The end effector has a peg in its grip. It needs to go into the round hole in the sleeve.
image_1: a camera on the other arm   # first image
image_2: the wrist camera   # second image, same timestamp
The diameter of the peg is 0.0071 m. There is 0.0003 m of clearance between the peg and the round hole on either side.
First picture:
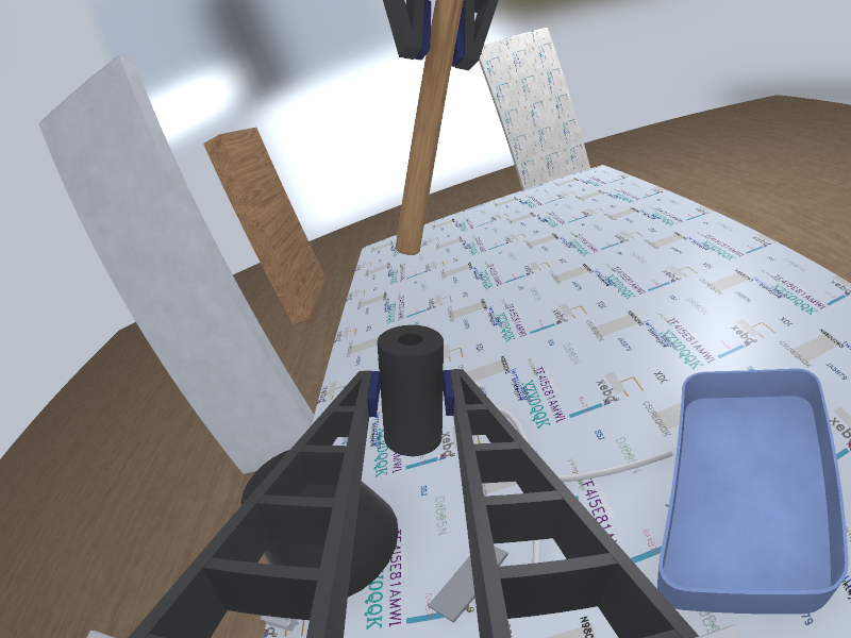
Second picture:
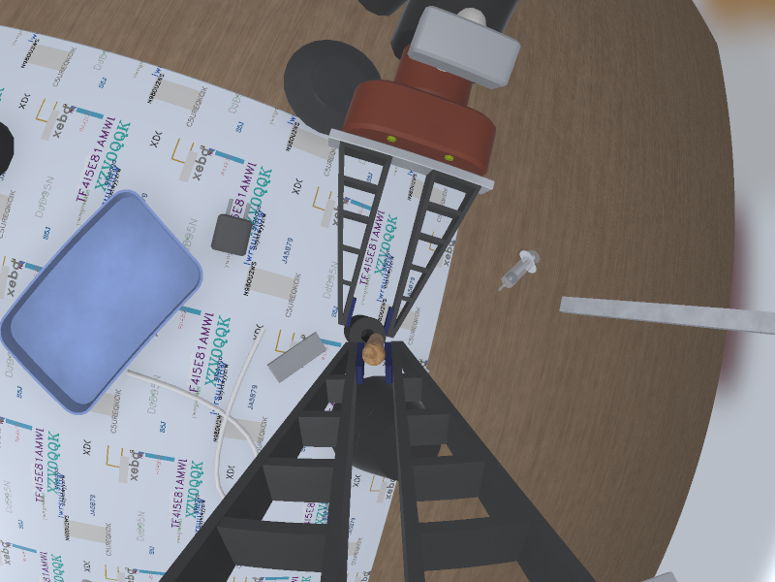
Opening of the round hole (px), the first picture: (410, 339)
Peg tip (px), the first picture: (407, 251)
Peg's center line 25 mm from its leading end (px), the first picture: (421, 165)
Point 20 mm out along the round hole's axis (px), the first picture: (408, 278)
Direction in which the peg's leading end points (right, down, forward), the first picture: [-0.16, 0.89, 0.42]
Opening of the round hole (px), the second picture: (367, 335)
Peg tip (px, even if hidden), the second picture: (376, 340)
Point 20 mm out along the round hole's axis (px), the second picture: (373, 338)
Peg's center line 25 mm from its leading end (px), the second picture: (375, 343)
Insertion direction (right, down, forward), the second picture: [-0.18, 0.02, 0.98]
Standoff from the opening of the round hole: 28.3 mm
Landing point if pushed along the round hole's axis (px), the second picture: (368, 335)
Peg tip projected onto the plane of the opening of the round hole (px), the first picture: (409, 339)
